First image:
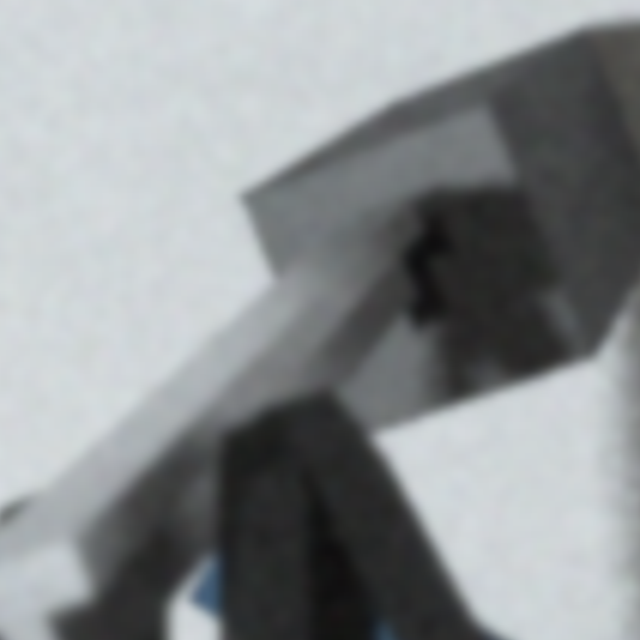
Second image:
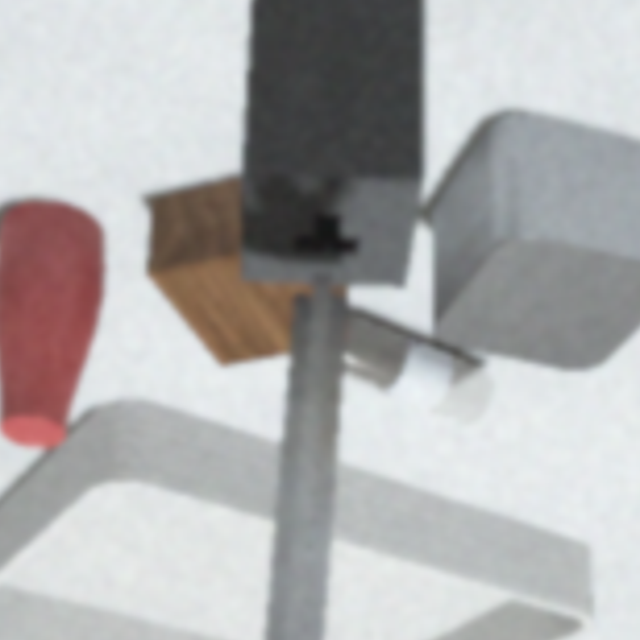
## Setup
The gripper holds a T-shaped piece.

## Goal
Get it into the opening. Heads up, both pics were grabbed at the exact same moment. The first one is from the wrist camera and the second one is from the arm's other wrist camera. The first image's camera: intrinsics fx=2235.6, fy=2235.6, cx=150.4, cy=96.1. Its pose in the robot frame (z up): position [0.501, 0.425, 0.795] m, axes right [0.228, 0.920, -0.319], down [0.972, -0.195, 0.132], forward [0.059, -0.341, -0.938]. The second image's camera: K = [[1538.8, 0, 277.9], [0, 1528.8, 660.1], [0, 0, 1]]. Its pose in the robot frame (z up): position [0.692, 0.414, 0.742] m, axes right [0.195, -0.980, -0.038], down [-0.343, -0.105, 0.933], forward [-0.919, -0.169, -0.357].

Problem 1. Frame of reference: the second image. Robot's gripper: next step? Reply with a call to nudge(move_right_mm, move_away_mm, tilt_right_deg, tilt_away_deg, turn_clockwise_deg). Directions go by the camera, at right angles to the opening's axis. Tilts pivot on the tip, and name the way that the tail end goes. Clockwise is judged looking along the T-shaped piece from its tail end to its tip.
nudge(0.5, -2.8, 2, 1, 1)
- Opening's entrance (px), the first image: (412, 276)
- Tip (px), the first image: (386, 258)
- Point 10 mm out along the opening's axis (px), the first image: (385, 303)
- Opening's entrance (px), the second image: (327, 235)
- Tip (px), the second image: (322, 290)
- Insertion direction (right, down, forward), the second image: [0.04, -0.93, 0.36]
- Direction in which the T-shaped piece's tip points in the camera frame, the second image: [0.08, -0.93, 0.37]
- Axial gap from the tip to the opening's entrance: 6.4 mm
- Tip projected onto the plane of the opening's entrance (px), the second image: (323, 248)
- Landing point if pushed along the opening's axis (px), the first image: (403, 243)
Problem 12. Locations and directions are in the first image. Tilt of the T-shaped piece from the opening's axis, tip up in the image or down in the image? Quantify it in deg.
0.4 degrees down
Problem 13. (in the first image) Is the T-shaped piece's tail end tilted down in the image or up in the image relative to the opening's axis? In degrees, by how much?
0.4 degrees up
